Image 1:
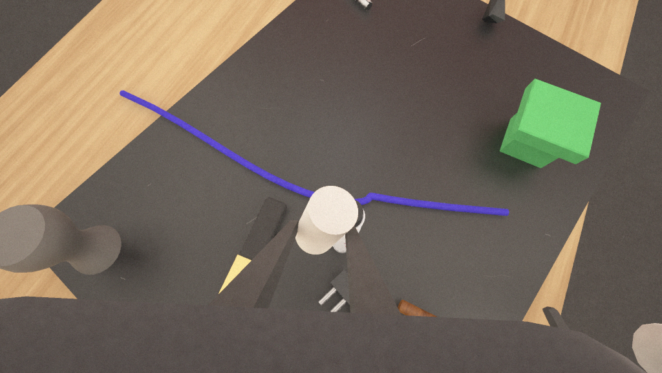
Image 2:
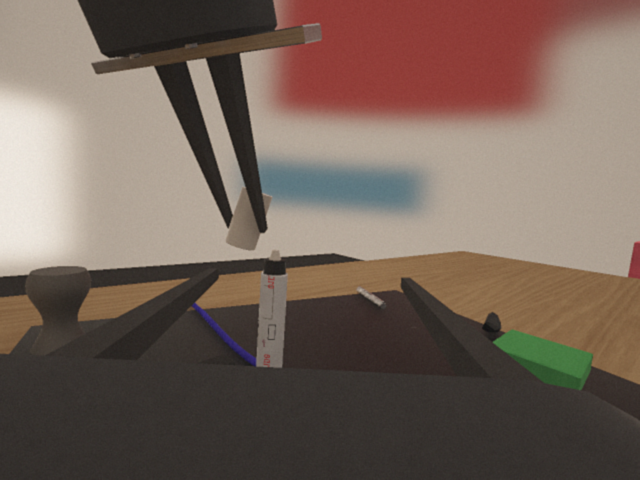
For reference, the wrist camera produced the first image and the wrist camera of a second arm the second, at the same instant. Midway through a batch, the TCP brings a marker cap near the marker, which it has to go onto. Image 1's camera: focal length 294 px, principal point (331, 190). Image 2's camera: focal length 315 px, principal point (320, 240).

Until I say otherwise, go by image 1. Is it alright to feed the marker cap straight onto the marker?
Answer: No. Swing the marker cap's top 14 degrees left and 5 degrees down in the image, pivoting on its lower end. Move the marker cap 18.6 mm right and 14.5 mm up in the image. Then push it straight on.

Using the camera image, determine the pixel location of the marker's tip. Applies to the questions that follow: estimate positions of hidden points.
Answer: (351, 208)

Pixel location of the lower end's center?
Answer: (315, 234)

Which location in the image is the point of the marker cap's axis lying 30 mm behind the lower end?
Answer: (329, 215)

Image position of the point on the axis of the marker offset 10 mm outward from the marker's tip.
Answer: (352, 202)

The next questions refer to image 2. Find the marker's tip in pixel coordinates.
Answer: (275, 250)

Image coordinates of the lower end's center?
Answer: (240, 245)

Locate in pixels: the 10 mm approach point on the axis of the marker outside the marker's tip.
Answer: (276, 235)

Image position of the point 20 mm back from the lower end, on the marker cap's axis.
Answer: (249, 216)

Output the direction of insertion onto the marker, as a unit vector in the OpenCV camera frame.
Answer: [-0.07, 0.99, 0.11]

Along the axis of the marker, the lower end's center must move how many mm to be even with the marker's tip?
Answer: 2.7 mm

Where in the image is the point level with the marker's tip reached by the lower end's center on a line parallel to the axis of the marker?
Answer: (240, 249)

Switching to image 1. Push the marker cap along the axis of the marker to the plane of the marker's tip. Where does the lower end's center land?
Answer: (315, 235)

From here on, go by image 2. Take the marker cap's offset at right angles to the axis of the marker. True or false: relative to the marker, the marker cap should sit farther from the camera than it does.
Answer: True

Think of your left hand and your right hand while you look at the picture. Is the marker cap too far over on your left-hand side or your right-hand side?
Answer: It's too far over on the left-hand side.

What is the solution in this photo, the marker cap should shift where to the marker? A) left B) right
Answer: B
